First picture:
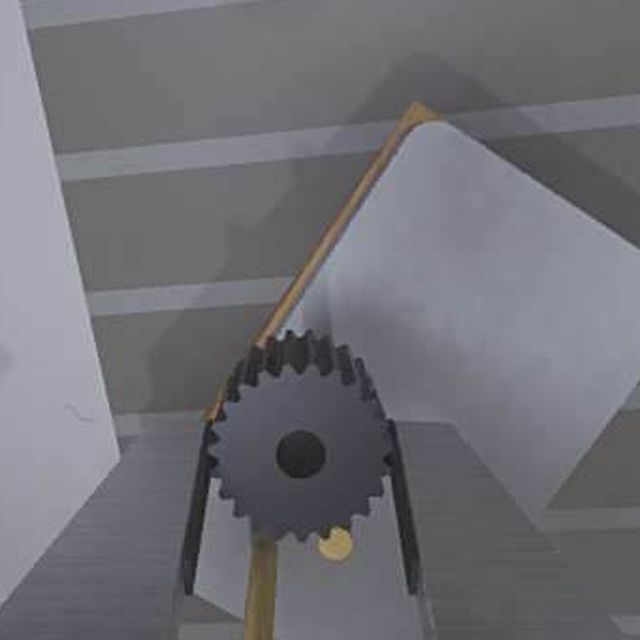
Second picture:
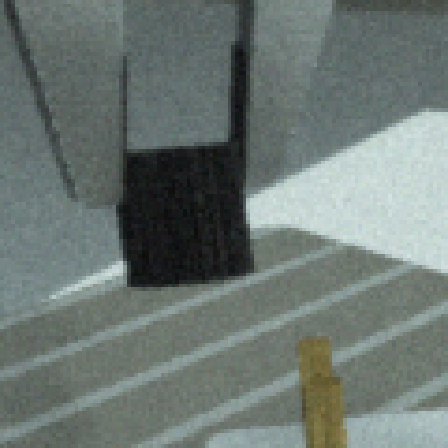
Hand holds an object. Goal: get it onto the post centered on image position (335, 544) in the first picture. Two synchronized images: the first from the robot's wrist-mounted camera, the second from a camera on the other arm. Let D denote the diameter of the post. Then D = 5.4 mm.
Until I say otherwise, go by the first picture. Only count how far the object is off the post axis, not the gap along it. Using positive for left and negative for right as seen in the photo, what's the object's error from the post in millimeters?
+4.1 mm
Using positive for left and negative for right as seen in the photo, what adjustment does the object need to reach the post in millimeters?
-4.1 mm
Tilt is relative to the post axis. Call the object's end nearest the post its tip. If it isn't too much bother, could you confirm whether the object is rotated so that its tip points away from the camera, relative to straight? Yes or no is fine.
Yes
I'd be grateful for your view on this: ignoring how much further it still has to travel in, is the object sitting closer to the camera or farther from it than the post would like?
closer
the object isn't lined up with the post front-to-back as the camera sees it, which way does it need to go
back, away from the camera
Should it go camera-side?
No.
